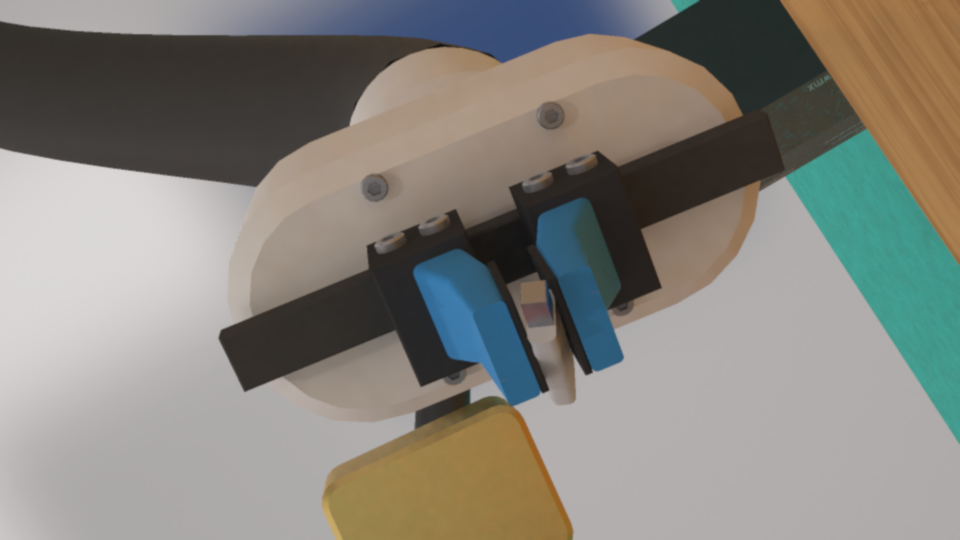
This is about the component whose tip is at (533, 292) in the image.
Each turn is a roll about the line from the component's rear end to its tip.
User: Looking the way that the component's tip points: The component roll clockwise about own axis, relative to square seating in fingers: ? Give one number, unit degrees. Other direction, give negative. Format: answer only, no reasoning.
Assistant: -19
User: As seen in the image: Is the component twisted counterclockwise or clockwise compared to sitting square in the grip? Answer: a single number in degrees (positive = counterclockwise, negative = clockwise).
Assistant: -19
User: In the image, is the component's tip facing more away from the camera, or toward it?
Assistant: toward
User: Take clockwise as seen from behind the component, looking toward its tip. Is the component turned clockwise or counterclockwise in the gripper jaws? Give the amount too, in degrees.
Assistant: counterclockwise, 19 degrees
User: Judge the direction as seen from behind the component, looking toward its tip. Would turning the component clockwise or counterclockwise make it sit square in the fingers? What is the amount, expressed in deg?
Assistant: clockwise, 19 degrees
